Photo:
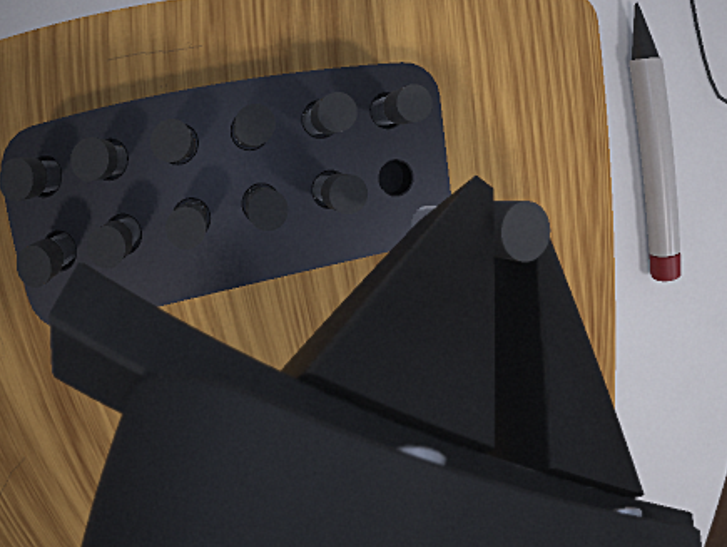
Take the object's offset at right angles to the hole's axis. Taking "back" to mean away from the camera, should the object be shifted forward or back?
back

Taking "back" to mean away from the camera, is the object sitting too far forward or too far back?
too far forward

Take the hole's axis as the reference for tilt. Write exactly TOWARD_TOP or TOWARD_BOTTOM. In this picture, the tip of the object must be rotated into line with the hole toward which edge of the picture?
TOWARD_TOP

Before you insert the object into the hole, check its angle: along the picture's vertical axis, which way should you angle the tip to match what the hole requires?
Up

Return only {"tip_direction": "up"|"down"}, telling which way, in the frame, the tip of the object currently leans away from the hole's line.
{"tip_direction": "down"}

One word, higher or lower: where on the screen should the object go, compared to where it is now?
higher

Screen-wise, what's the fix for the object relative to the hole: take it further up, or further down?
Take it further up on the screen.
